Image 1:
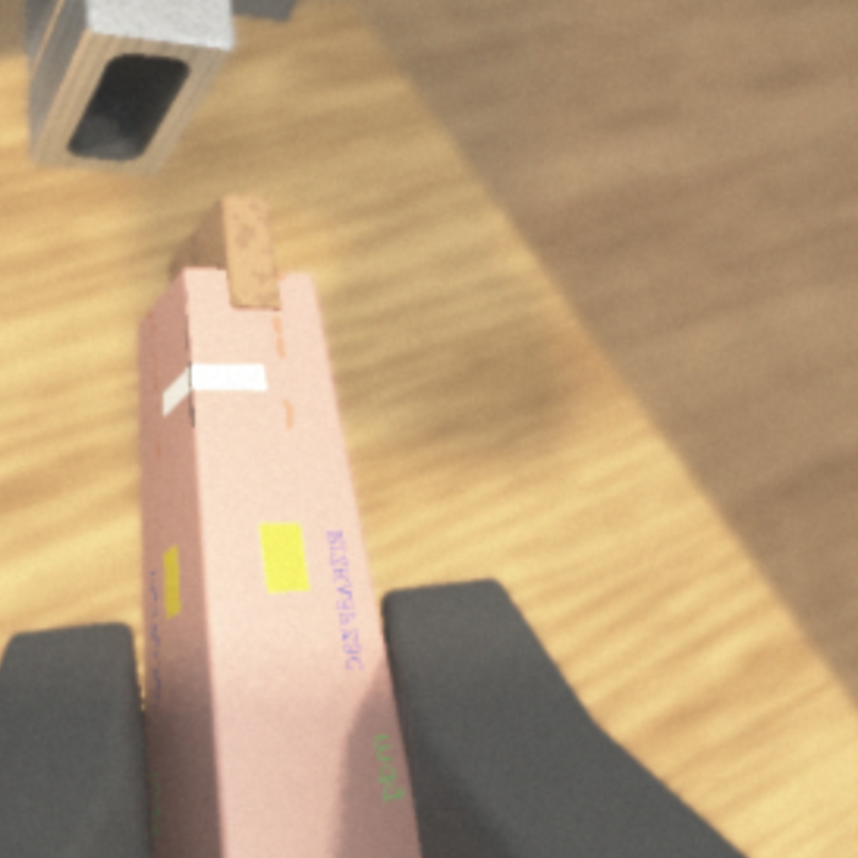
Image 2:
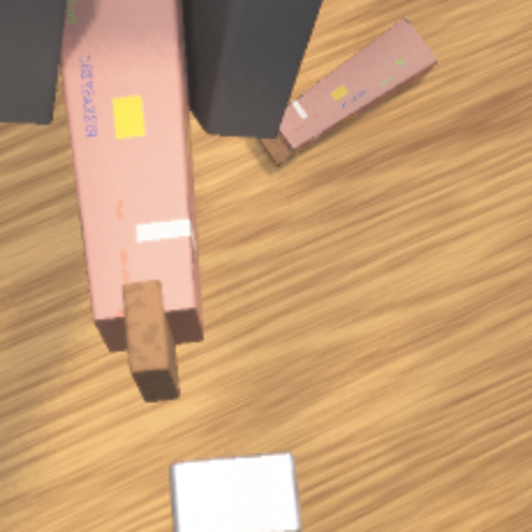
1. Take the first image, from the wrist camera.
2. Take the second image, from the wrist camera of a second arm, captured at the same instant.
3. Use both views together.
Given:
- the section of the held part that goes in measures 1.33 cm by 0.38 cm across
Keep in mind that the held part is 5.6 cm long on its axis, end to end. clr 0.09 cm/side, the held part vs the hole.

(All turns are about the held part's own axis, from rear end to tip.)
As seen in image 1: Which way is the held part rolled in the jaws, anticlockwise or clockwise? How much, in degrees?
clockwise, 22°
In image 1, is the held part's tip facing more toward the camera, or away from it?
away
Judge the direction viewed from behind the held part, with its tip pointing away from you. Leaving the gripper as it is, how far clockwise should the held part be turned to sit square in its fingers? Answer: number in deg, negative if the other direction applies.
-22
